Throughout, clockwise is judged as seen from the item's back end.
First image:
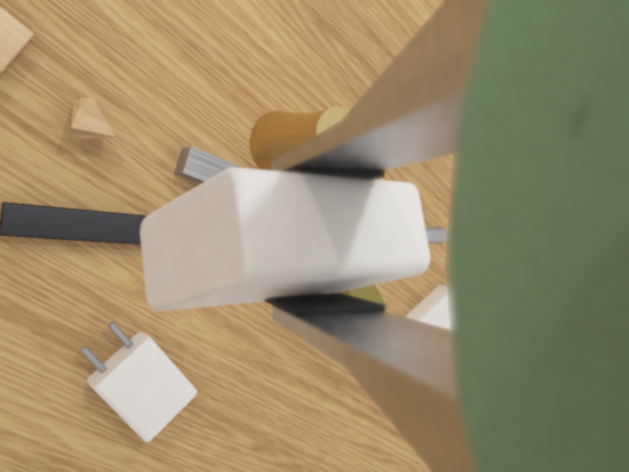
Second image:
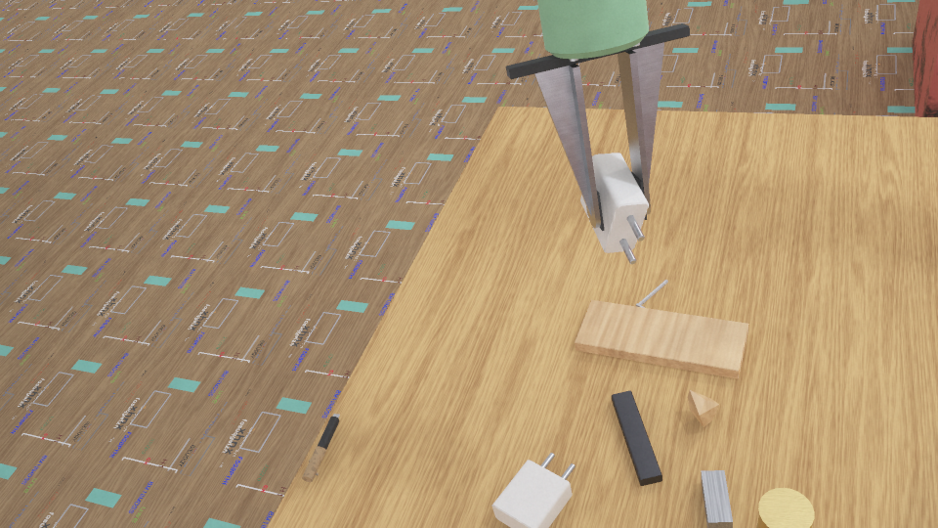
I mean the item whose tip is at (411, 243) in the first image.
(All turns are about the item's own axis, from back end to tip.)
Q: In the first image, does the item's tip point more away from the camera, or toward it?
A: away
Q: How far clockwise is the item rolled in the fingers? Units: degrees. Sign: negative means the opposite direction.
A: -13
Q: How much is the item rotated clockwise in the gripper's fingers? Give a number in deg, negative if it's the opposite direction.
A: -13
